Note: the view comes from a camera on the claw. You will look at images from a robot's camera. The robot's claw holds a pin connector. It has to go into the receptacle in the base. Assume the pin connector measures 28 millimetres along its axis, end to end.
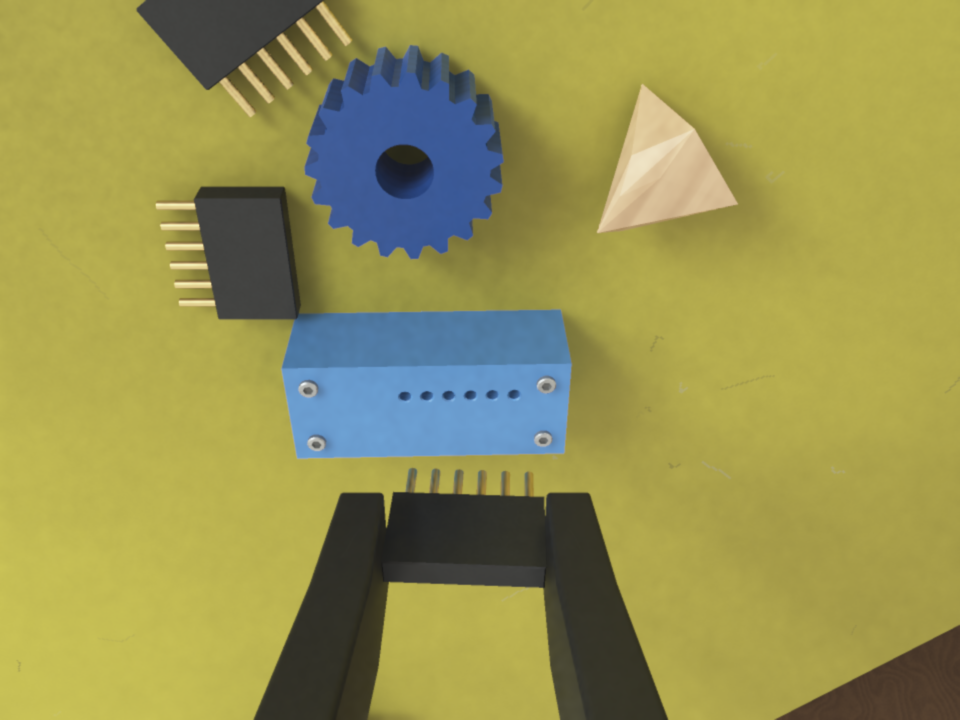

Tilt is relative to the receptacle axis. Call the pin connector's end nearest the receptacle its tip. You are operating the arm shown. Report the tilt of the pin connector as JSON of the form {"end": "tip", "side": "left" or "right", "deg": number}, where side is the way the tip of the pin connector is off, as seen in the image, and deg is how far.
{"end": "tip", "side": "right", "deg": 4}
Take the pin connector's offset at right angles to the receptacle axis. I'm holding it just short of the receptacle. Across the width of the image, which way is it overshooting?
To the right.
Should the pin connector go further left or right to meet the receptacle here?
left
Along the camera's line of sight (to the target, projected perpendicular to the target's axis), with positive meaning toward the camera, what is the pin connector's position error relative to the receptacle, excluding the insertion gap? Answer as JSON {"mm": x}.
{"mm": -6}
